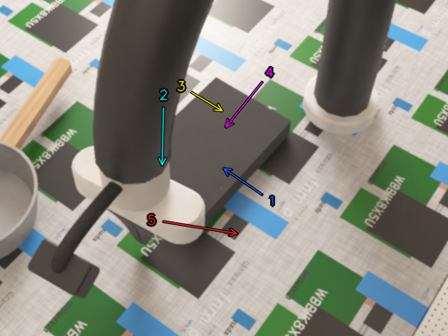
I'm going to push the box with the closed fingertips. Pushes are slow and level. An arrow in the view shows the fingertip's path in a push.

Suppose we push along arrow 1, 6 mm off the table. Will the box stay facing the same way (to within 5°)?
Yes.
